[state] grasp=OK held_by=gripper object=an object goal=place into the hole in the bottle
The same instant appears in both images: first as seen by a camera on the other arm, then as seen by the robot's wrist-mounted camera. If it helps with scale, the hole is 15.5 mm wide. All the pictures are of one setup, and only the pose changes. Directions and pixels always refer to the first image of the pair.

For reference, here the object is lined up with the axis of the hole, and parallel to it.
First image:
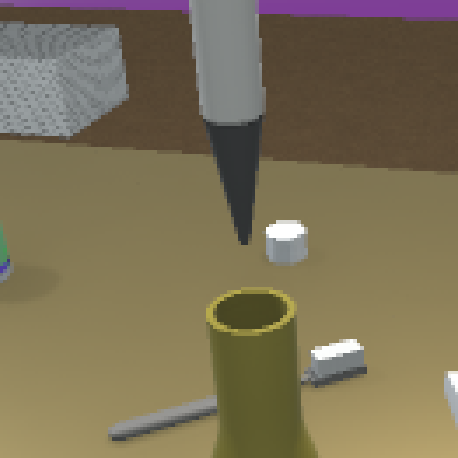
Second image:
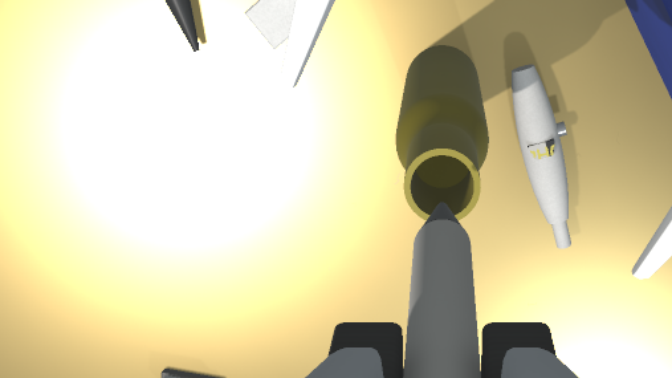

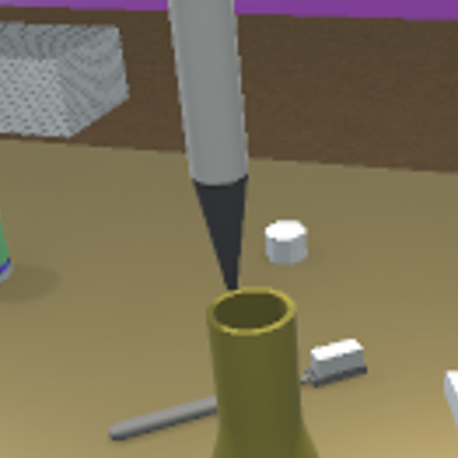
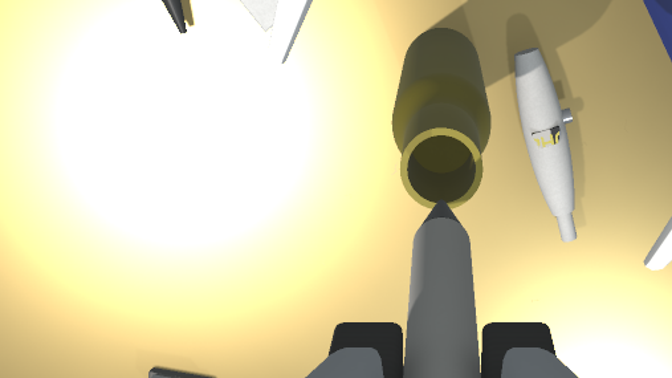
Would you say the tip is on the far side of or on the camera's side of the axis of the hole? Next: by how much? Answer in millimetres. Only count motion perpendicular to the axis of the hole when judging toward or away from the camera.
6.6 mm to the far side
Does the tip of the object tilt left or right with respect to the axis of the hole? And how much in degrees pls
0°
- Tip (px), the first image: (232, 288)

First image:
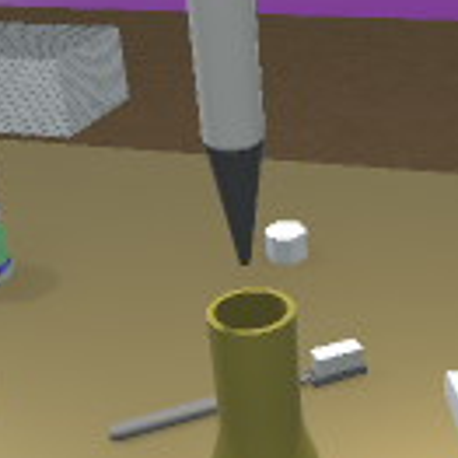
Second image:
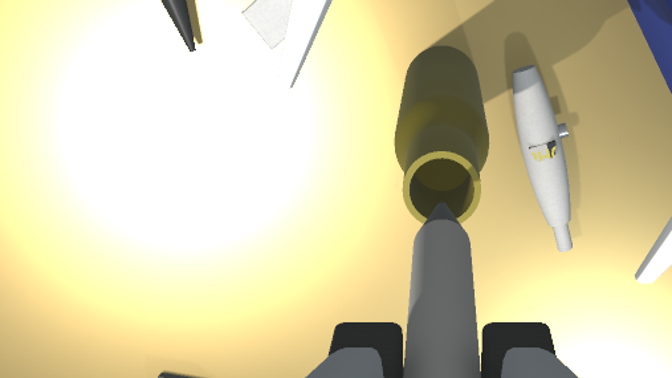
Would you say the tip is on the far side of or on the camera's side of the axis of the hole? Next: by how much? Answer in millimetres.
0.5 mm to the far side
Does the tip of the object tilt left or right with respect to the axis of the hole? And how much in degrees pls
0°
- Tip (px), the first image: (245, 263)

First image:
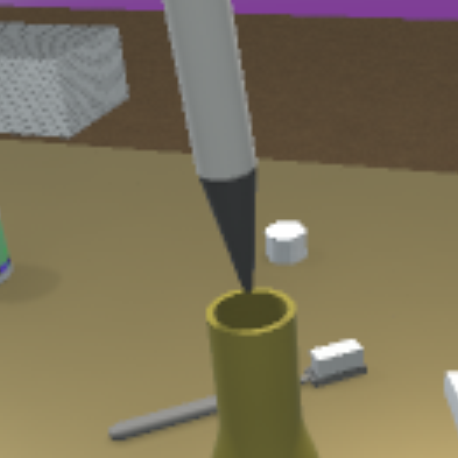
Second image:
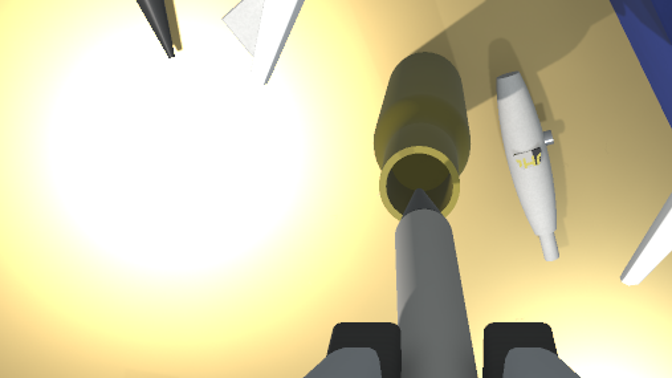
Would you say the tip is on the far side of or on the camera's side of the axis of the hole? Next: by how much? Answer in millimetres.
0.1 mm to the far side
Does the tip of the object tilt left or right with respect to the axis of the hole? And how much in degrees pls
4° right
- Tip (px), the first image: (248, 289)

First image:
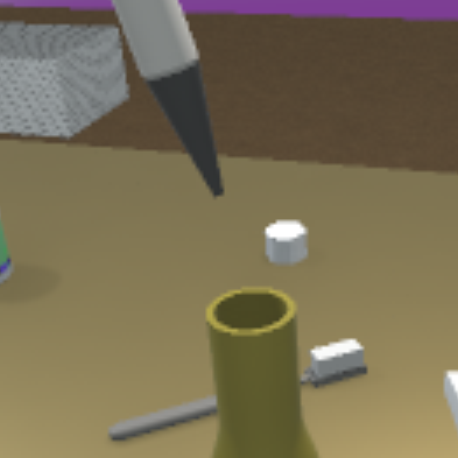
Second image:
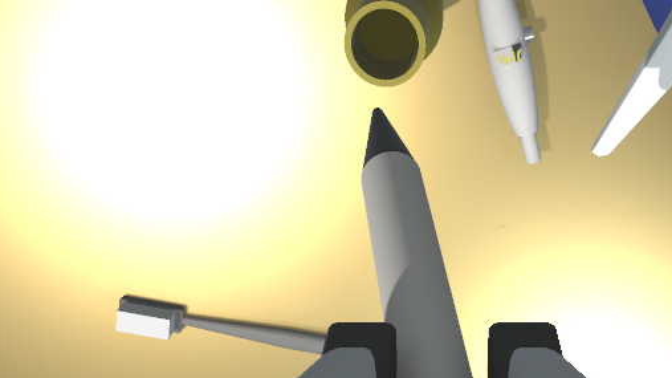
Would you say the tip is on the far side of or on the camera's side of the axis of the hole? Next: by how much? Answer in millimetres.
9.6 mm to the far side
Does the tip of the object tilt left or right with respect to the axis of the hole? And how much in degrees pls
15° right
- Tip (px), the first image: (218, 194)
